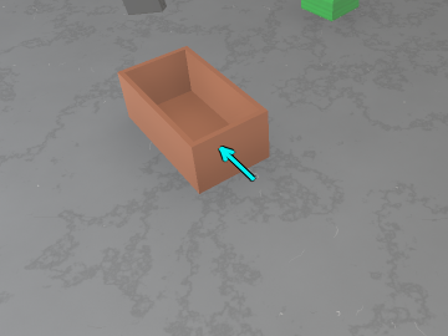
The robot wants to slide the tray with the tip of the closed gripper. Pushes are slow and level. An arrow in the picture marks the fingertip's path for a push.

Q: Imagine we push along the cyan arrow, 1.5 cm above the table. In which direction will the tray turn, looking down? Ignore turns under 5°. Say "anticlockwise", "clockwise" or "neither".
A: neither
